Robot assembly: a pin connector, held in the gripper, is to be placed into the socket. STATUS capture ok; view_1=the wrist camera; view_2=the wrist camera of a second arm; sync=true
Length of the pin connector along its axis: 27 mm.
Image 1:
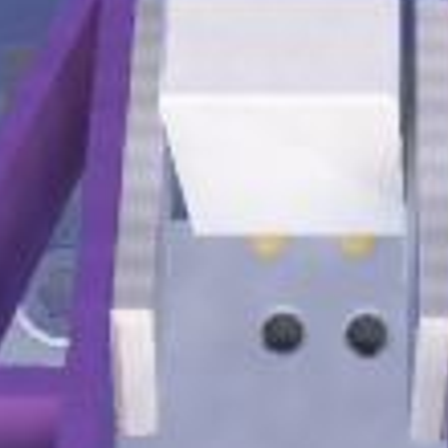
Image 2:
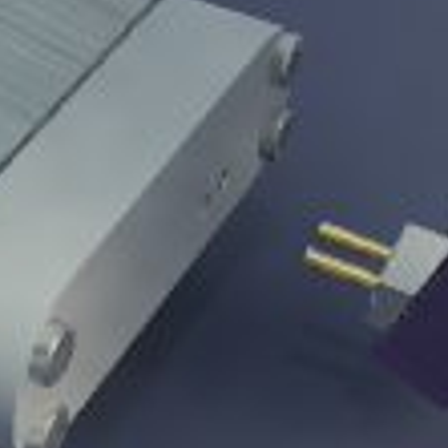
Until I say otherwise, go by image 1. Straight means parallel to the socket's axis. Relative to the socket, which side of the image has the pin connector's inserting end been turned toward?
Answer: Right
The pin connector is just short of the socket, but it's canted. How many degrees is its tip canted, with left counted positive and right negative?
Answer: -4°
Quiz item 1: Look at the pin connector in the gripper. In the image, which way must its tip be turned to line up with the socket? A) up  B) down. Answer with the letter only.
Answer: A
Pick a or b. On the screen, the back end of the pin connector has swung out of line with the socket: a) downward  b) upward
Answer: b
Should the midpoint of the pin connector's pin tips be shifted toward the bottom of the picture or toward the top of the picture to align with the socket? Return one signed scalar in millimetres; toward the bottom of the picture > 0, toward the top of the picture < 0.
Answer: +3
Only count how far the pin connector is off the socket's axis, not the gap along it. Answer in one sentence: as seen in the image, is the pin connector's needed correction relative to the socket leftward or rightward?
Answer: Its needed correction is rightward.
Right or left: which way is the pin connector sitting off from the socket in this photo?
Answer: left
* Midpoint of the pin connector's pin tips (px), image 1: [310, 236]
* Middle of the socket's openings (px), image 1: [325, 332]
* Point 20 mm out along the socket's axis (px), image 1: [333, 253]
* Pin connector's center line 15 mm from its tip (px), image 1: [294, 136]
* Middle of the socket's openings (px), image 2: [214, 192]
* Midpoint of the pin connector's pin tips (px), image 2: [313, 242]
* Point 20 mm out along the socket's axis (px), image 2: [383, 253]
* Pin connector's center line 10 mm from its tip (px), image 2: [397, 276]
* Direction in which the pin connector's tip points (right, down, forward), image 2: [-0.90, -0.37, 0.22]
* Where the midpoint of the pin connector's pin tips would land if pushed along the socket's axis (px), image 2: [216, 207]
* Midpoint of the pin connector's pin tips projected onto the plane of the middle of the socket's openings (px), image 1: [307, 283]
